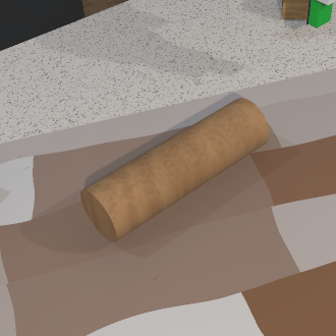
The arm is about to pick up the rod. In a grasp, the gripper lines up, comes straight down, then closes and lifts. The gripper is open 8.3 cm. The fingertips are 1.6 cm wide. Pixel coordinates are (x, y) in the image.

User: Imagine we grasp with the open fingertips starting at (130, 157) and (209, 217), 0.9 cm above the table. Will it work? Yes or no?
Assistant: Yes
